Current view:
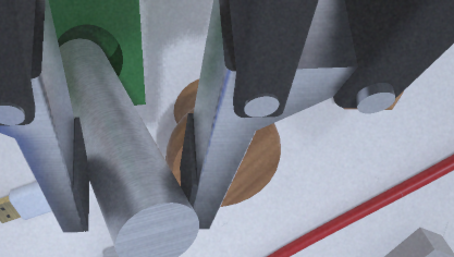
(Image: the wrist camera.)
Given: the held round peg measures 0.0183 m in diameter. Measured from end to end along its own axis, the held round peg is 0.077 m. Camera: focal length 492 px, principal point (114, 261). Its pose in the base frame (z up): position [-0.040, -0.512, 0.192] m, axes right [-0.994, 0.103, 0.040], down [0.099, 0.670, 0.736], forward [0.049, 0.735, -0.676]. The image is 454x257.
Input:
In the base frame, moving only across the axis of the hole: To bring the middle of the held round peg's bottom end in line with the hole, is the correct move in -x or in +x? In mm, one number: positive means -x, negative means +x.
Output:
2

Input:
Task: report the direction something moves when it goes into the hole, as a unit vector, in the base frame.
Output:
[0.00, 0.00, -1.00]

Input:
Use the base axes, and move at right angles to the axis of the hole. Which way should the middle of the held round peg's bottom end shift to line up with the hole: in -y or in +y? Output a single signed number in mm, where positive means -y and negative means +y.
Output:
-3

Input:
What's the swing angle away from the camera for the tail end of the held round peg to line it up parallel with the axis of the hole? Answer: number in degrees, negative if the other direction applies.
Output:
1

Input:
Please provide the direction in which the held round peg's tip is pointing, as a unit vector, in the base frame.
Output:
[0.22, -0.02, -0.98]

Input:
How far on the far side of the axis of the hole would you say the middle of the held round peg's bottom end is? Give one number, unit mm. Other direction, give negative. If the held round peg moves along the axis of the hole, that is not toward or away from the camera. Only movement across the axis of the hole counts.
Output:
-2

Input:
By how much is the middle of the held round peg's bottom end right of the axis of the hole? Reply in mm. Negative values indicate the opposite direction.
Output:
-3

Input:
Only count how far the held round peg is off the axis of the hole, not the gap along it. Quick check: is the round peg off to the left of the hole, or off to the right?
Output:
It's off to the left.

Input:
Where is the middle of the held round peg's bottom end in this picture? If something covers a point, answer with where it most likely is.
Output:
(78, 68)

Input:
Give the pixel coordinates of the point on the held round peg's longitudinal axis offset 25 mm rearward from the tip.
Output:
(98, 110)

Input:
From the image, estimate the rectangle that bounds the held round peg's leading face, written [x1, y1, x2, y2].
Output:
[49, 38, 107, 96]

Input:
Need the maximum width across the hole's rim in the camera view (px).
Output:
71

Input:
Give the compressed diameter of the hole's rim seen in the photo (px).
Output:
69

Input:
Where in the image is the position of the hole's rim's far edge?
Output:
(87, 93)

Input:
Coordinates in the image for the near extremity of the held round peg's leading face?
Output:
(78, 38)

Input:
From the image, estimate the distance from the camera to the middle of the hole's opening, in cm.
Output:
17.4 cm

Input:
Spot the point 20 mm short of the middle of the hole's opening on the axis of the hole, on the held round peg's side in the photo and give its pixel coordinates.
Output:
(88, 91)

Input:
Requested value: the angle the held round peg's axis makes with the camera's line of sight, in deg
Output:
28

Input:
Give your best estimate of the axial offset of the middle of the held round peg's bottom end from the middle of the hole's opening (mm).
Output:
10

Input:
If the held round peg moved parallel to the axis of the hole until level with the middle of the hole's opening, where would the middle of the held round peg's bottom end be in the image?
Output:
(78, 53)
